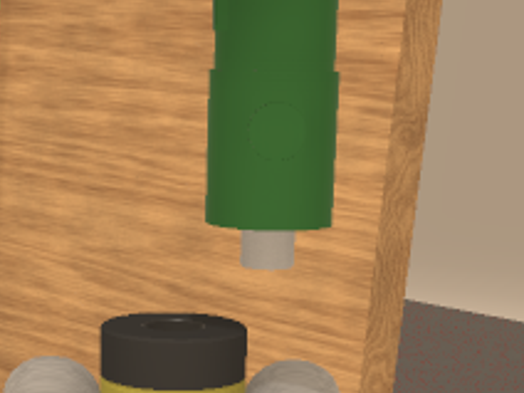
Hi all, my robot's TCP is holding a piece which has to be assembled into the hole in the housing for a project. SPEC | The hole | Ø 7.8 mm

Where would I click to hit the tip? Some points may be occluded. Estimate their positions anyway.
(266, 266)

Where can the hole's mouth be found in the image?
(173, 325)

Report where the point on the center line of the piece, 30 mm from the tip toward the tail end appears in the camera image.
(276, 18)

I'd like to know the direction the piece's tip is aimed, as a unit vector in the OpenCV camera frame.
[-0.02, 0.96, 0.28]

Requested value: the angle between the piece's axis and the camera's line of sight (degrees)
81°

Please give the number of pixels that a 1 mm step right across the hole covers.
7.8

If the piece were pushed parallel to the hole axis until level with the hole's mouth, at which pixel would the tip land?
(264, 327)

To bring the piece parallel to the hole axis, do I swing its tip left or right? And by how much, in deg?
0°
